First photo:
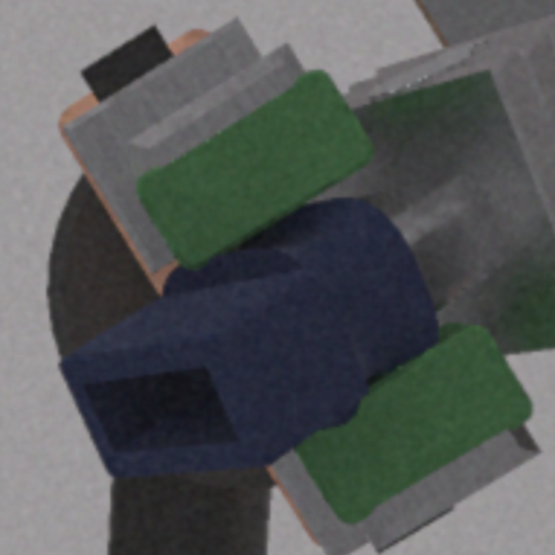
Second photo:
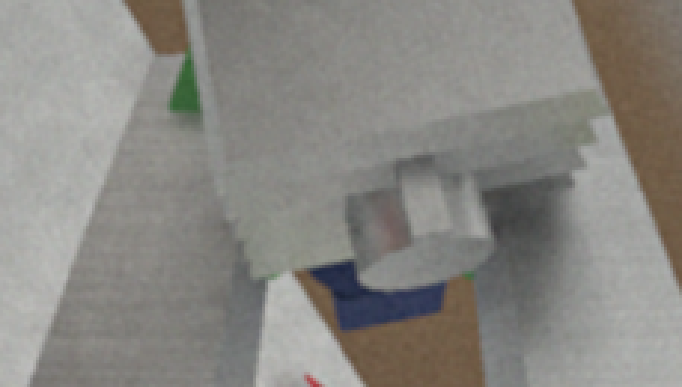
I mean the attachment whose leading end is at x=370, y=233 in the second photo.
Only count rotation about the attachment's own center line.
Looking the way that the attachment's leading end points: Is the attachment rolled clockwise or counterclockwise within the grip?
counterclockwise
